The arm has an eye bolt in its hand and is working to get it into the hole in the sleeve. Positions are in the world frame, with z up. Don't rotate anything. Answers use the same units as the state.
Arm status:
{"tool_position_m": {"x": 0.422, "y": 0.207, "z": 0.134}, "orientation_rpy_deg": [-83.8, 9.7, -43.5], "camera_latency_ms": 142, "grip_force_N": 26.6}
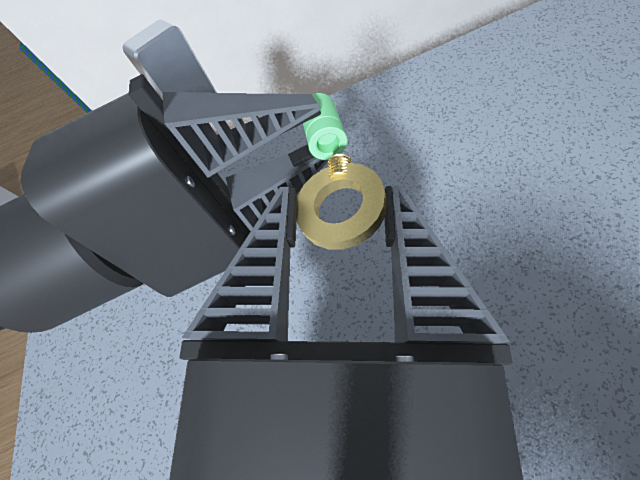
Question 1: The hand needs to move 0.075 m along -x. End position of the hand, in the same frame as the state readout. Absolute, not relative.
{"x": 0.347, "y": 0.207, "z": 0.134}
